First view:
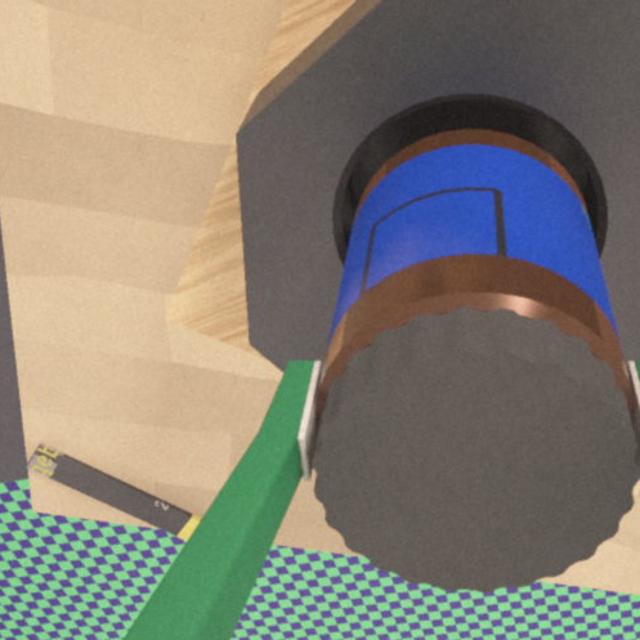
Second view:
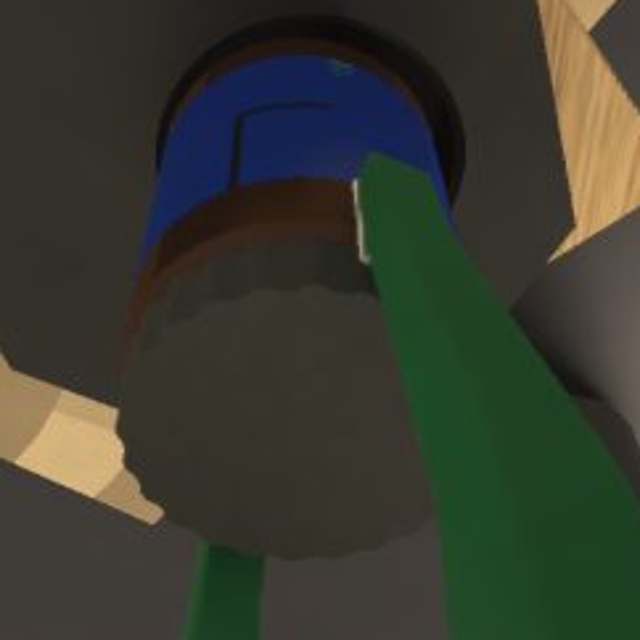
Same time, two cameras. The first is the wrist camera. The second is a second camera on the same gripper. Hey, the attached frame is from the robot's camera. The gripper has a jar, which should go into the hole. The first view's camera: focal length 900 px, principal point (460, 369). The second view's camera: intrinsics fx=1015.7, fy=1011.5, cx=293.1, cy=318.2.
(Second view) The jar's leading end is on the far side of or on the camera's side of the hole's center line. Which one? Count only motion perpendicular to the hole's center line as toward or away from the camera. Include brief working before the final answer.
The second view: leading end at (299, 163), hole at (310, 165)
The first view: leading end at (471, 239), hole at (470, 229)
Let g be the gap along the axis, d the offset away from the second view's camera, and s the offset to the right in the second view
s ≈ -2.4 mm
In the second view it looks -0.6 mm out along the axis: 0.46 g + 0.89 d + 0.01 s = -0.6
In the first view it looks 2.3 mm out along the axis: 0.46 g - 0.35 d - 0.82 s = 2.3
Solving: g = 0.2 mm, d = -0.7 mm
Answer: Camera's side
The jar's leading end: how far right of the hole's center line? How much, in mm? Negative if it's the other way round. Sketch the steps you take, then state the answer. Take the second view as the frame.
Leading end at (299, 163), hole at (310, 165)
Gap along the axis ≈ 0.2 mm
Pushed straight in, it lands at (299, 162)
Its miss has a component of 11.4 px left
Scale that way ≈ 4.76 px/mm
Offset = 11.4 / 4.76 = 2.4 mm
Answer: -2.4
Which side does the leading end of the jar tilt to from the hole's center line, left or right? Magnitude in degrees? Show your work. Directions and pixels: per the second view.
Leading end at (299, 163)
50 mm back along its center line: (300, 300)
If it were straight, that would be at (300, 299)
The difference has a component of 0.2 px right
At about 5.88 px/mm, that's 0.2 / 5.88 = 0.0 mm
Its back end leans asin(0.0 / 50) = 0° that way
Answer: 0°
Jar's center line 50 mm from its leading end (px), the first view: (473, 361)
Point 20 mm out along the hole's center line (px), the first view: (470, 271)
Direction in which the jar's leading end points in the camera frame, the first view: [0.00, -0.59, 0.81]
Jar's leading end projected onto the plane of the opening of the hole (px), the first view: (471, 238)
